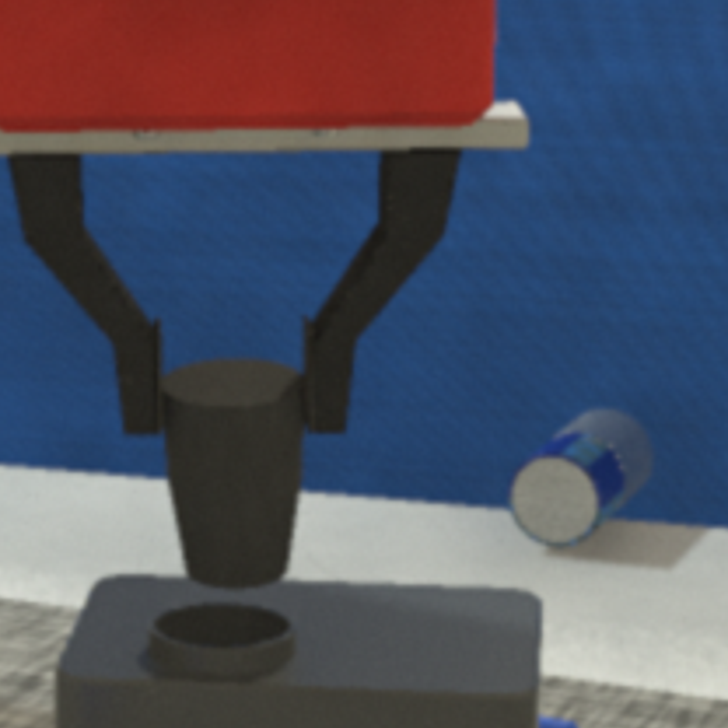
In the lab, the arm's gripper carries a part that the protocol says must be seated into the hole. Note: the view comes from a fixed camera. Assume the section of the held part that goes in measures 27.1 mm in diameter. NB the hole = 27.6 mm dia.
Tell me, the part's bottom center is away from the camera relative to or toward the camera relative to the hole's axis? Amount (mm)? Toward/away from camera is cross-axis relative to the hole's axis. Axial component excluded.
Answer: Hard to tell from this view: somewhere between 4.0 mm toward and 6.0 mm away. I'd look again from closer, or from another side.
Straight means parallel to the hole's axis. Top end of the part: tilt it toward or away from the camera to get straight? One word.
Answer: away
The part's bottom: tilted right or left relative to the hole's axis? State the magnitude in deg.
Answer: 1° right
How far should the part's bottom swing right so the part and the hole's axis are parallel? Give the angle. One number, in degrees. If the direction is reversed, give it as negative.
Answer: -1
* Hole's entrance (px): (221, 624)
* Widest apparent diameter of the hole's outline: 136 px
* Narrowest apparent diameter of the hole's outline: 43 px
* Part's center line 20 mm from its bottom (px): (234, 476)
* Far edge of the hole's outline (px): (222, 603)
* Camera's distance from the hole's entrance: 69.8 cm
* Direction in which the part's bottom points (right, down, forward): [0.03, 0.94, 0.35]
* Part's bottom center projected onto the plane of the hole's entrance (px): (236, 625)
